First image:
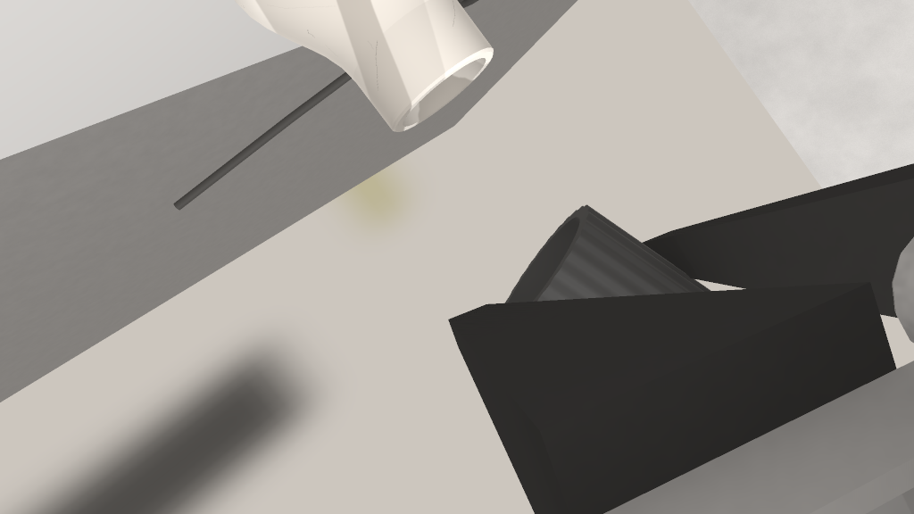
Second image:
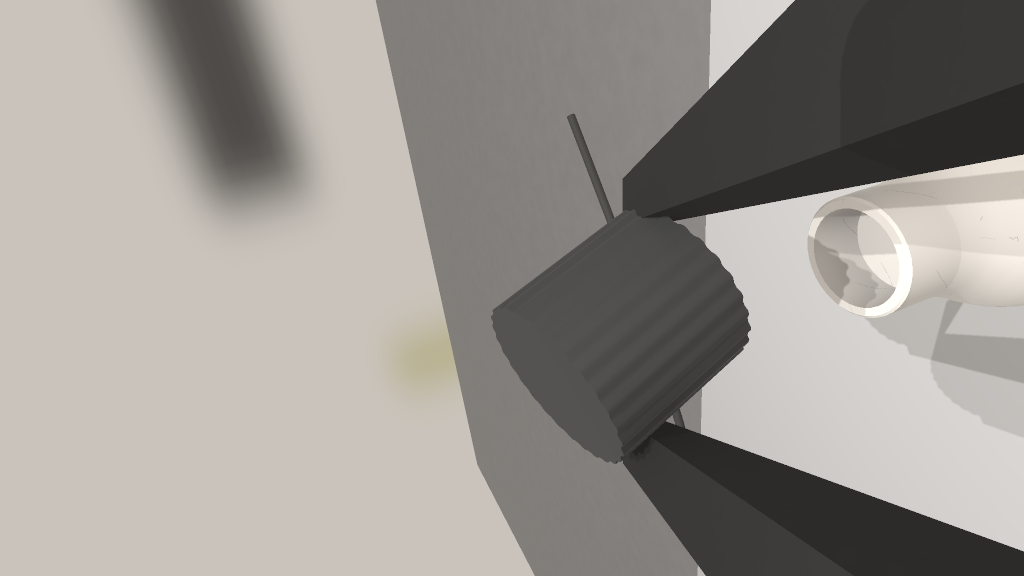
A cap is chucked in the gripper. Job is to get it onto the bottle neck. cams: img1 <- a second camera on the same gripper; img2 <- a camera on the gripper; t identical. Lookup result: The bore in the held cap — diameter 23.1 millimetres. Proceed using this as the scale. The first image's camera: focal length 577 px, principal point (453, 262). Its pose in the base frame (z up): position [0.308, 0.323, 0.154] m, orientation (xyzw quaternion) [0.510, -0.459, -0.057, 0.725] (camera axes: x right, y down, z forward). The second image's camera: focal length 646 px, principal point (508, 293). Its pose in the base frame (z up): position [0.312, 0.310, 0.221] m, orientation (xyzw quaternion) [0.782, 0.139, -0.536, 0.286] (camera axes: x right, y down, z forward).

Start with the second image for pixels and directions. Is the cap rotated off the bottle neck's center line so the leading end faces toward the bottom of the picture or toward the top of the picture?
Up
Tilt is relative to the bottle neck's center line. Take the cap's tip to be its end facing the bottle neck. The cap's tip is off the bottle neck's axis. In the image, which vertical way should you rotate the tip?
Down
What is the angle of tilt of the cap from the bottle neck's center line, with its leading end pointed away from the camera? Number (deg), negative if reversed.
1
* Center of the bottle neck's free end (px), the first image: (444, 93)
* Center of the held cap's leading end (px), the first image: (538, 272)
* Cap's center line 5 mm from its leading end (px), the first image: (562, 289)
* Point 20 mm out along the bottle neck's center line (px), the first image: (515, 188)
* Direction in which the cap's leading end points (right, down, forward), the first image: [-0.83, -0.56, -0.04]
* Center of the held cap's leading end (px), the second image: (674, 285)
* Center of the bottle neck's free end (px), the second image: (853, 258)
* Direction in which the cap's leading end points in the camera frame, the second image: [0.76, -0.57, 0.29]
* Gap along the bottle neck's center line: 33.7 mm
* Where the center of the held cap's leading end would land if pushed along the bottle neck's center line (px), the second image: (844, 226)
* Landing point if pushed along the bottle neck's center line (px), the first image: (417, 113)
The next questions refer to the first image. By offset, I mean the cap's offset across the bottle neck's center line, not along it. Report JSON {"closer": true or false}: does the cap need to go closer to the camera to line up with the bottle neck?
{"closer": false}
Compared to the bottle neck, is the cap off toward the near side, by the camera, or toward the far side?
Toward the near side, 1.5 mm.
